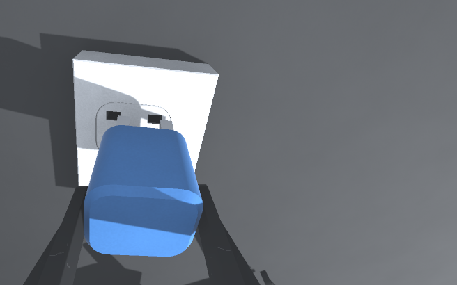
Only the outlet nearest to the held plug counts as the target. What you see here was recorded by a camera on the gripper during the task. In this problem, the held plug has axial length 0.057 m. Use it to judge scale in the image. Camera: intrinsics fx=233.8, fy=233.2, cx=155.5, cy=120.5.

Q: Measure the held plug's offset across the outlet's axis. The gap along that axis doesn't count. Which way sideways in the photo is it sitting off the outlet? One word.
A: right
